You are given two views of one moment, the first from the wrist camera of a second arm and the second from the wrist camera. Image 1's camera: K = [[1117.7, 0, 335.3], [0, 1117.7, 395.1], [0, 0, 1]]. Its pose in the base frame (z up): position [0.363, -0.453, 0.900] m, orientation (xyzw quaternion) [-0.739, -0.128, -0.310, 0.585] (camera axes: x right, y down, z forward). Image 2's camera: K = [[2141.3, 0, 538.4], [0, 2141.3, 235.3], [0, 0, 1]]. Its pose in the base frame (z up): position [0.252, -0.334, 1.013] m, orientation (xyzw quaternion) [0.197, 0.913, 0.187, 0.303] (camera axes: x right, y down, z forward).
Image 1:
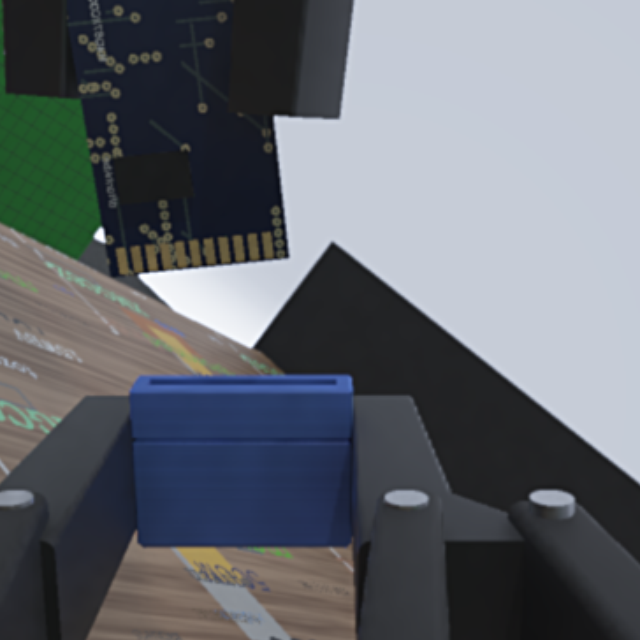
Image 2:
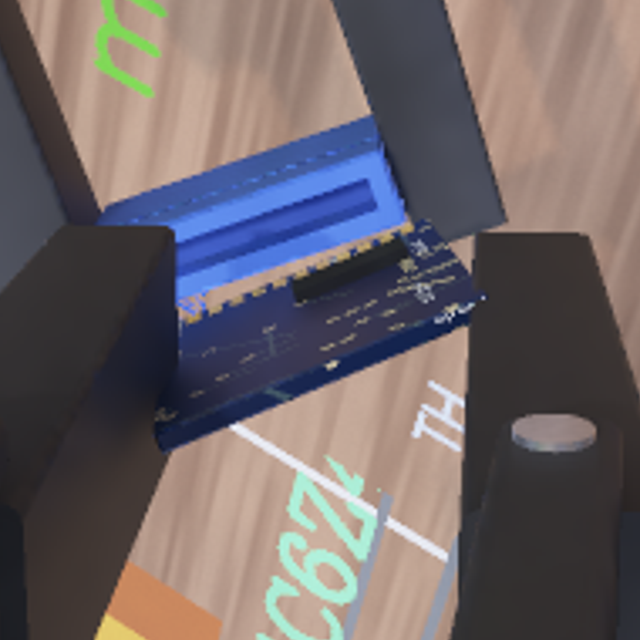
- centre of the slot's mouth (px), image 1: (242, 382)
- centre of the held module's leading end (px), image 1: (200, 267)
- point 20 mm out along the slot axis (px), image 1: (238, 240)
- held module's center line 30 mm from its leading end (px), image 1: (169, 40)
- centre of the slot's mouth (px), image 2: (241, 238)
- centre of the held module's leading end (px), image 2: (299, 280)
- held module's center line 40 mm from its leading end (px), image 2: (324, 369)
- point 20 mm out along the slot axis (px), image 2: (227, 288)
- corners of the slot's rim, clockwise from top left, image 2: (103, 267), (367, 177), (379, 209), (115, 299)
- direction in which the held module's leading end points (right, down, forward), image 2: [-0.15, -0.14, 0.98]
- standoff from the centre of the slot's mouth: 15.9 mm
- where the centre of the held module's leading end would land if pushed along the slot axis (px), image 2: (304, 241)
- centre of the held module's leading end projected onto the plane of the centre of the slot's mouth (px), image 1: (204, 377)
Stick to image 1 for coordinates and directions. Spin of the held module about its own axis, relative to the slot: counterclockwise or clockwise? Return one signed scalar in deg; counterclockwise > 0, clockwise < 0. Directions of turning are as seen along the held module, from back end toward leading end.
2.8
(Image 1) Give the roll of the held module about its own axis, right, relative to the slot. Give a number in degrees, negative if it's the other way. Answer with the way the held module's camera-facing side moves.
2.8
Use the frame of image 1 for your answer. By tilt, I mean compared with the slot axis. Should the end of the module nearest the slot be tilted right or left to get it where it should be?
left
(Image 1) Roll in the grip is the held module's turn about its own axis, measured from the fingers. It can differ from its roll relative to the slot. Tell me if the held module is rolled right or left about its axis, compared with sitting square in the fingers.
right
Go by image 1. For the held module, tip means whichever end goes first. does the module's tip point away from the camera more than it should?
yes
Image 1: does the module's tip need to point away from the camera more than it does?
no
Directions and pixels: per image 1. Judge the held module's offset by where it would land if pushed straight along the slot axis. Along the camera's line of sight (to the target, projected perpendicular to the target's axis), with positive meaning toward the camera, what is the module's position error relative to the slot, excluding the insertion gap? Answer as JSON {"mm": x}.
{"mm": -2.8}
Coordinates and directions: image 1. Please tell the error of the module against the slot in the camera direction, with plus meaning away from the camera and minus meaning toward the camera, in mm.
+2.8 mm
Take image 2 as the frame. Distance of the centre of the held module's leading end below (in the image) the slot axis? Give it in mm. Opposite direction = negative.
0.4
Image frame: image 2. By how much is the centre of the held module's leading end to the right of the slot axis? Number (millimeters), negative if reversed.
6.0
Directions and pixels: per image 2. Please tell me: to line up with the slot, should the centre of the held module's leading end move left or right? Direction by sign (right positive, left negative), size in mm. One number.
-6.0
